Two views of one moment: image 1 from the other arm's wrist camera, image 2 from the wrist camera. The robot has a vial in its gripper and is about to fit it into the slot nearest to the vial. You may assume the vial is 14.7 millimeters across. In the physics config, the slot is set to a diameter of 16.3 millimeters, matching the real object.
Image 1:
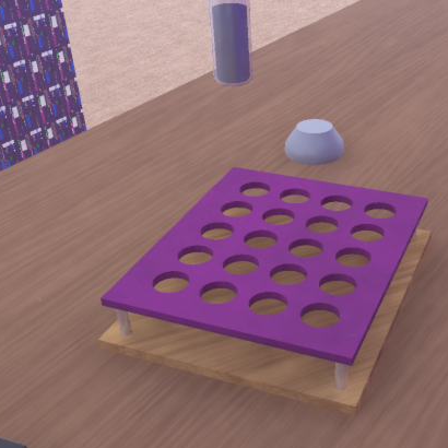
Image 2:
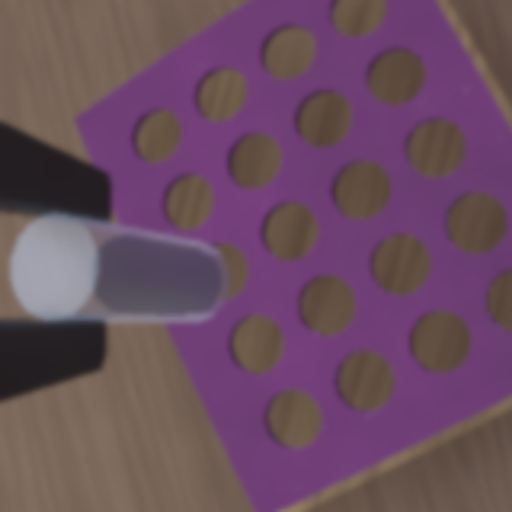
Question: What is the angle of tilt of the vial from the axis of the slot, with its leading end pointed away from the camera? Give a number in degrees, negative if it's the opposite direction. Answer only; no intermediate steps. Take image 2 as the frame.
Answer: 0

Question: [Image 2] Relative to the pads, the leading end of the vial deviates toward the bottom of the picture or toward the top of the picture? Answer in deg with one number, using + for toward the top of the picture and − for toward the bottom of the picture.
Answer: 0
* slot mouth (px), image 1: x=240, y=264
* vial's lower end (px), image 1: x=233, y=80
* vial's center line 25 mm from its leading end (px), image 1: x=229, y=11
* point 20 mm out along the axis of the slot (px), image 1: x=238, y=225
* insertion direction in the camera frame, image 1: [0.02, 0.81, 0.59]
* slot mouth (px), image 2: x=326, y=305
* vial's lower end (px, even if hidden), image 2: x=195, y=282
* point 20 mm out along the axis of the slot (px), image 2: x=302, y=302
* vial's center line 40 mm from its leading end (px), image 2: x=77, y=269
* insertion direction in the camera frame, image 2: [0.27, -0.02, 0.96]
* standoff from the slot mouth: 82.5 mm
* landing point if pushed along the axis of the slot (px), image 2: x=328, y=297
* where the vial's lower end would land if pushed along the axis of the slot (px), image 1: x=245, y=263

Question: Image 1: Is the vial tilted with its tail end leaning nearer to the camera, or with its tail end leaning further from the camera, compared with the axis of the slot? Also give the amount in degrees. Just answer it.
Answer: 0 deg
